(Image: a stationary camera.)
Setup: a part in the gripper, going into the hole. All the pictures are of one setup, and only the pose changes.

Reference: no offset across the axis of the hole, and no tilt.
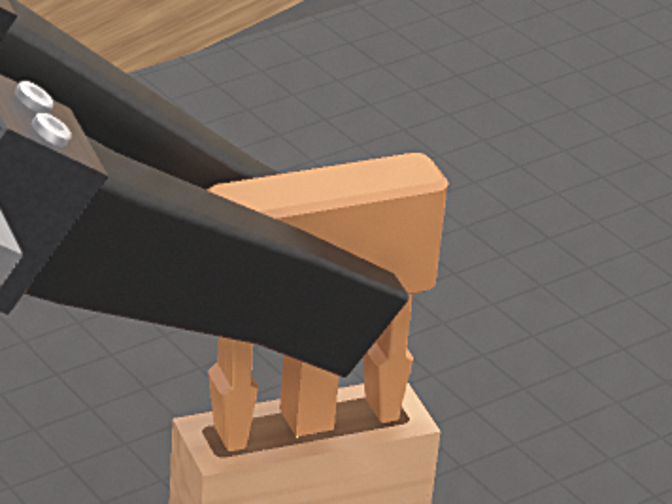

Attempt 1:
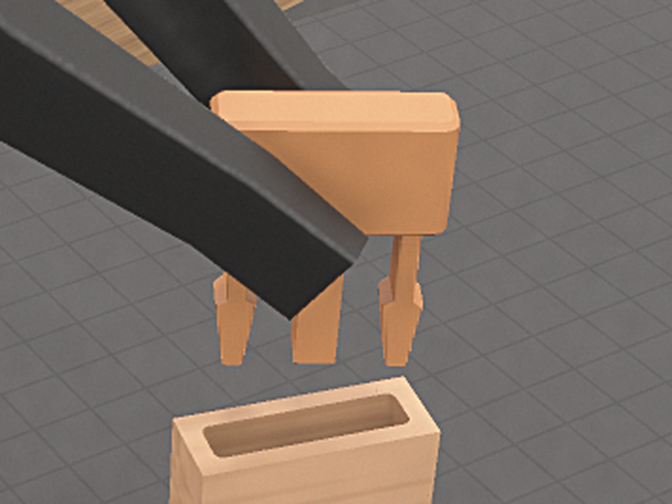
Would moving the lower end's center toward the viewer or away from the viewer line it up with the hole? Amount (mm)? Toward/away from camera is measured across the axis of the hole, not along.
Toward, 5 mm

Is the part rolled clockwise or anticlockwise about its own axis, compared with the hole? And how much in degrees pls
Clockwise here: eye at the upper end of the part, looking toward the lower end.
Clockwise, 17°

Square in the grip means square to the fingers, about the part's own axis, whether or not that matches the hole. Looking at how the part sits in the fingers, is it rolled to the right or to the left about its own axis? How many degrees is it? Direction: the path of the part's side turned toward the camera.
Right, 21°

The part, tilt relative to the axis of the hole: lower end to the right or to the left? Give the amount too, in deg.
0°

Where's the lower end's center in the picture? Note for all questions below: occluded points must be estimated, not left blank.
(312, 351)
